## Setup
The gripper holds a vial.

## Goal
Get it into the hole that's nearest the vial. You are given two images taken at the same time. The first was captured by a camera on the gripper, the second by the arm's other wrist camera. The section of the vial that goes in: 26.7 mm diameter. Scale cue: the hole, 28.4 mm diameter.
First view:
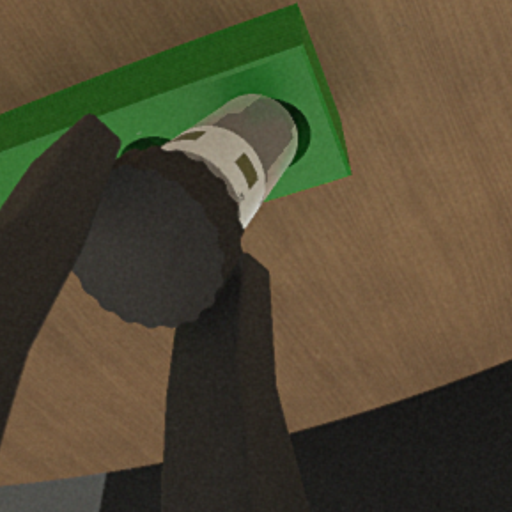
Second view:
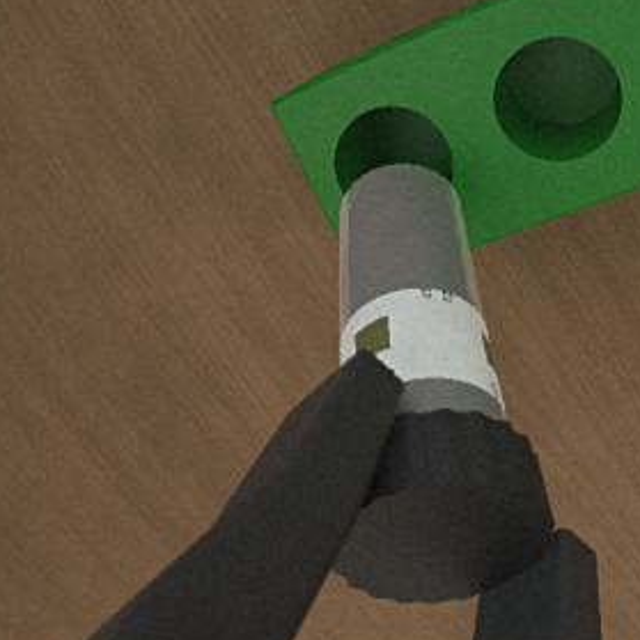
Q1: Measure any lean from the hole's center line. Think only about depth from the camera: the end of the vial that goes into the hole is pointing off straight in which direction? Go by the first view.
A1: Away from the camera
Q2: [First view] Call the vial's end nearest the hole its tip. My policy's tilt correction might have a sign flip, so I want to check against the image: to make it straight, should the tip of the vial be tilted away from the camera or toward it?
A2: The tip should be tilted toward the camera.
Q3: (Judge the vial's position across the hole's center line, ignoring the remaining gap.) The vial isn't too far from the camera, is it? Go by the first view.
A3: No, it isn't.
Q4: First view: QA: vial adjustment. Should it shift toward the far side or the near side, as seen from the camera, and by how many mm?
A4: Far side, 7.4 mm
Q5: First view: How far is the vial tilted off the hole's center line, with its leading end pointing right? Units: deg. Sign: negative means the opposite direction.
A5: 14
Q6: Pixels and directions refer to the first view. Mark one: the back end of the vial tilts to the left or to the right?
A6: left
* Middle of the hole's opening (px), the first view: (267, 136)
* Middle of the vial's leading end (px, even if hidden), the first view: (255, 136)
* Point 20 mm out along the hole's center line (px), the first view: (268, 170)
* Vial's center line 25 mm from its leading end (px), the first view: (231, 159)
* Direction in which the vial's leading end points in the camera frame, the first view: [0.24, -0.21, 0.95]
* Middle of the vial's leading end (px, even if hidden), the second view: (400, 214)
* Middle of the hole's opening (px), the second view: (392, 166)
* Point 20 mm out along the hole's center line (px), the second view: (371, 193)
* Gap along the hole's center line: 12.2 mm
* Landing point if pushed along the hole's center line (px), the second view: (411, 196)
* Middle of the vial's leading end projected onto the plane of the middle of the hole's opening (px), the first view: (256, 116)
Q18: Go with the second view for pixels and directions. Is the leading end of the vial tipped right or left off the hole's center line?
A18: Left
